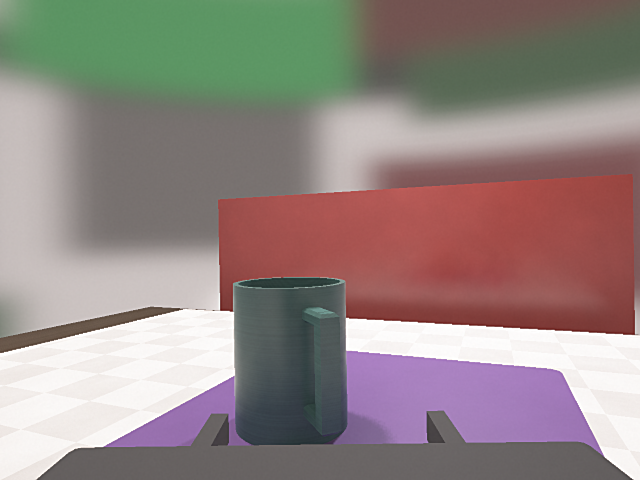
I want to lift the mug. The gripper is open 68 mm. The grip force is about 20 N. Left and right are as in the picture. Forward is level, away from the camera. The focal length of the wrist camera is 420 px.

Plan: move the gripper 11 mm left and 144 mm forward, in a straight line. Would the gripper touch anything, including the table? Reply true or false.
true

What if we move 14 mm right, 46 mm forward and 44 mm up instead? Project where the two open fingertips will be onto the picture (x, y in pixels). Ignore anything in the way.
[279, 284] and [429, 282]

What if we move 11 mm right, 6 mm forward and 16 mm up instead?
[261, 373] and [450, 371]

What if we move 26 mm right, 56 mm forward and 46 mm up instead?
[307, 277] and [450, 275]

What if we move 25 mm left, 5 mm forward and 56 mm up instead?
[160, 266] and [350, 263]

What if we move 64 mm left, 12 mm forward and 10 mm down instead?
[66, 442] and [247, 440]

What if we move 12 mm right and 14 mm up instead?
[262, 386] and [459, 383]
